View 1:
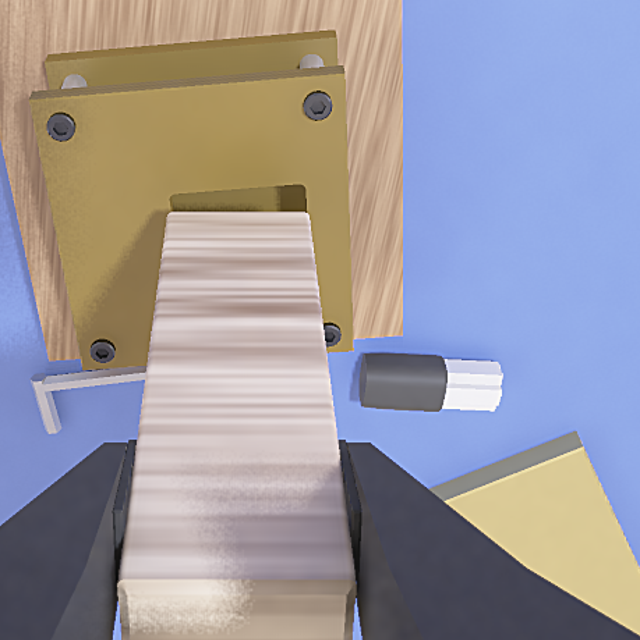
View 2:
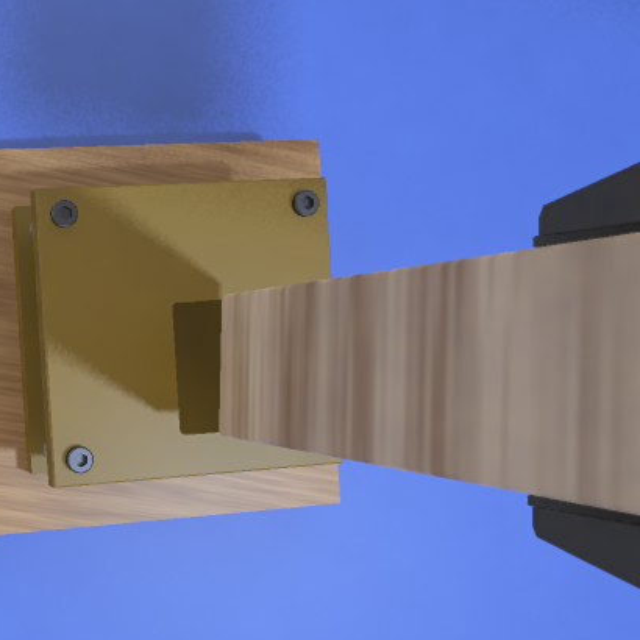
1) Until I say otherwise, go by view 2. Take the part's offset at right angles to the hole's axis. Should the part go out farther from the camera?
No
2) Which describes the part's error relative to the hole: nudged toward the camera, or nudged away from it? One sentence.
It's nudged away from the camera.
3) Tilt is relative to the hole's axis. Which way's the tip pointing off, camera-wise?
Toward the camera.
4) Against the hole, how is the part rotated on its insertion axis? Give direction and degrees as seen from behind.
Clockwise 5°
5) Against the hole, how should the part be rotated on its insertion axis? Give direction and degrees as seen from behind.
Anticlockwise 5°
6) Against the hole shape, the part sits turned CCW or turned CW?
CW
